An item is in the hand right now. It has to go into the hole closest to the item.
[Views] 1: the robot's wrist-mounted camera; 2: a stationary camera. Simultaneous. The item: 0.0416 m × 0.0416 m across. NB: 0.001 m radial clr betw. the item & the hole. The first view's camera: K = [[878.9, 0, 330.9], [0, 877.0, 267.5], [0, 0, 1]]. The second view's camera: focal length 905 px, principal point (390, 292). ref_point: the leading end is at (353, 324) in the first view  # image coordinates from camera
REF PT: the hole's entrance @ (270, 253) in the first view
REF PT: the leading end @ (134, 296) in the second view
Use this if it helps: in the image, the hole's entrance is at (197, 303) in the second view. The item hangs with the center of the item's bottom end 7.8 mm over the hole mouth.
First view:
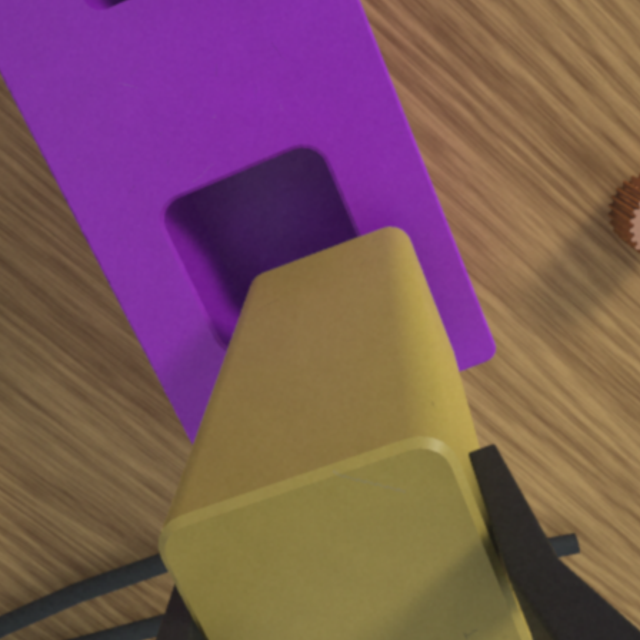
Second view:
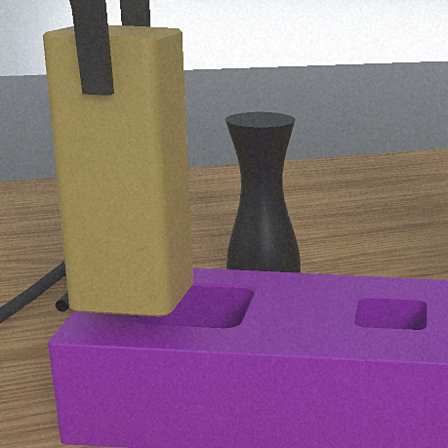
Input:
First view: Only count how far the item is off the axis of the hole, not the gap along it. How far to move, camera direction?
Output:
15.3 mm toward the camera.
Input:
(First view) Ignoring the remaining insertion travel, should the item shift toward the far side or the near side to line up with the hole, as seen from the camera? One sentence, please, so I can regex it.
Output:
It should shift toward the near side.
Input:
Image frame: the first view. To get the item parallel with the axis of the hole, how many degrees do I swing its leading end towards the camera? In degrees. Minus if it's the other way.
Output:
-0.9
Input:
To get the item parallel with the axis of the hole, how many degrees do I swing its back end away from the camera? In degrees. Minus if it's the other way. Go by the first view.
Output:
-0.9
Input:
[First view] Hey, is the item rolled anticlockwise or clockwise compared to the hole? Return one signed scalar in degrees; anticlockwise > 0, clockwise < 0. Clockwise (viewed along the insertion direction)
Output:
-1.0
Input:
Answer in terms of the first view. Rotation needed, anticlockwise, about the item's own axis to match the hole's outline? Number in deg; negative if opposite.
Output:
1.0
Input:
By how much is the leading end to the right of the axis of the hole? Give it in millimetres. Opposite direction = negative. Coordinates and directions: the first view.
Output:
21.4
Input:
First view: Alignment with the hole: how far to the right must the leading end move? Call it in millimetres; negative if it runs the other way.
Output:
-21.4
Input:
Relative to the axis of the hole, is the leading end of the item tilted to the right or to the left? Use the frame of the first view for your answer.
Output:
right
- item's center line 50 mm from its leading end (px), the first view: (352, 415)
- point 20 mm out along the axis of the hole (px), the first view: (265, 276)
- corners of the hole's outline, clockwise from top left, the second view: (161, 282), (256, 286), (237, 327), (131, 322)
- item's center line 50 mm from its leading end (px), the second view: (125, 178)
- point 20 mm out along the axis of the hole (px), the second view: (194, 260)
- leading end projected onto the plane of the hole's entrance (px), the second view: (135, 313)
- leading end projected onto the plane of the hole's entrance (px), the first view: (352, 313)
